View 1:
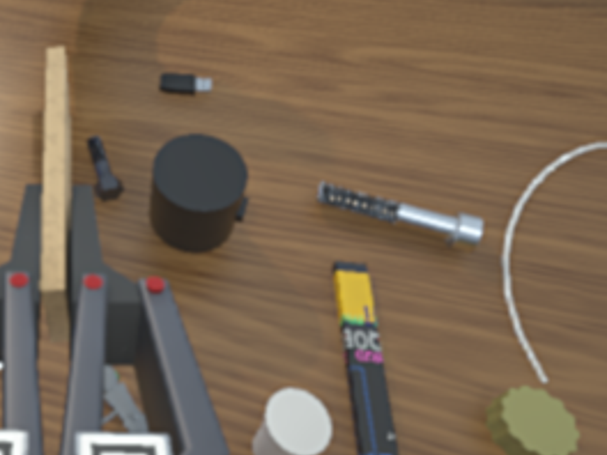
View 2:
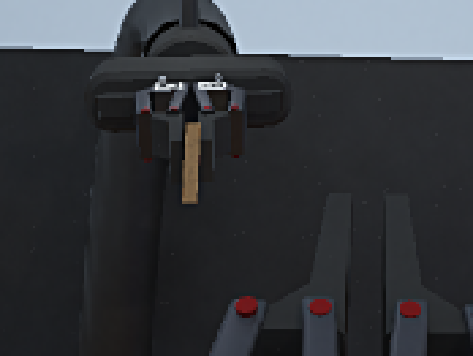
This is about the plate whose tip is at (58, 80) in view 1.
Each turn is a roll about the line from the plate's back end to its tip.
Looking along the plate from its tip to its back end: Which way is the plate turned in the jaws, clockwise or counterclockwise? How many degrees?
Clockwise, 5°

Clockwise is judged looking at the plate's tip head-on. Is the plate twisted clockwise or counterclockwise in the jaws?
Clockwise

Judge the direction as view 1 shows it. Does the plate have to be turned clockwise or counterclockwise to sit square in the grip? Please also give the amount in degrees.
Clockwise, 5°
